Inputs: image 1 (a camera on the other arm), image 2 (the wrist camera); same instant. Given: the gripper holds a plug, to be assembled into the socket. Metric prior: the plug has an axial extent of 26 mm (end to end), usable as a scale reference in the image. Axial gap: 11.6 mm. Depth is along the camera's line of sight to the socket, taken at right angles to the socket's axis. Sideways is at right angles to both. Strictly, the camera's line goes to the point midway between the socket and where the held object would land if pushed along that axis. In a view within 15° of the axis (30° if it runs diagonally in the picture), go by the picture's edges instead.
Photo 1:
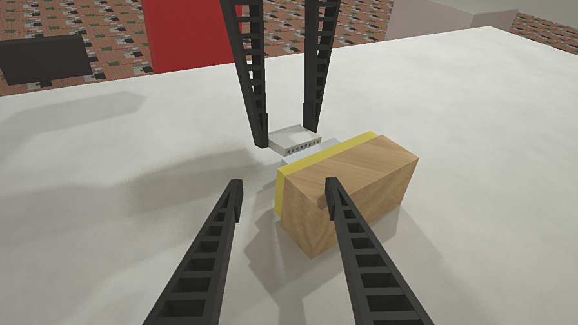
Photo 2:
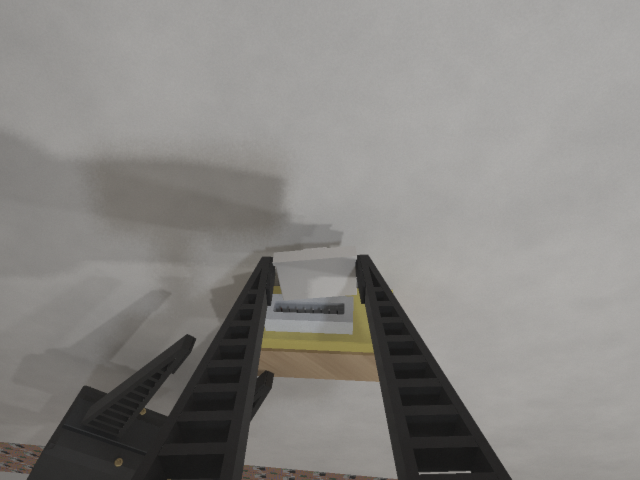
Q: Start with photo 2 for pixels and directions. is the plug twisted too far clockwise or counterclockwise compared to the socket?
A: counterclockwise
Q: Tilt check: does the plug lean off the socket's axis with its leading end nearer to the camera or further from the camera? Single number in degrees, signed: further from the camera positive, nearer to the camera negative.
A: -7
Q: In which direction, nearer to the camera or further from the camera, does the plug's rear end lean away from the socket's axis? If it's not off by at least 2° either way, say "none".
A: Further
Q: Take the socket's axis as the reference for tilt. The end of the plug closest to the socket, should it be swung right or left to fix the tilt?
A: It should be swung left.
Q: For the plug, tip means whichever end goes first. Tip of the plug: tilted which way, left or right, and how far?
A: 3° to the right
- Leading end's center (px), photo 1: [303, 146]
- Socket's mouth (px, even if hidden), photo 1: [307, 156]
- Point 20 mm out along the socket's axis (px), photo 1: [290, 142]
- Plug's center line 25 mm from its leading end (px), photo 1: [281, 133]
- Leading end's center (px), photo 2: [319, 293]
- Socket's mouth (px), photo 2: [308, 307]
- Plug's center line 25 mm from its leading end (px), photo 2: [314, 255]
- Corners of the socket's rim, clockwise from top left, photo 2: [274, 300], [344, 303], [344, 314], [272, 311]
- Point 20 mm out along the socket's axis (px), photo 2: [306, 283]
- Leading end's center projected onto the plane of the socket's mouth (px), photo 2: [320, 306]
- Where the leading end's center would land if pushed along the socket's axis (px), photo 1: [314, 155]
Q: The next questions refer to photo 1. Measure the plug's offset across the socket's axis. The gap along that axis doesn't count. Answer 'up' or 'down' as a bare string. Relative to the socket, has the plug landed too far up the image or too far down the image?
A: up
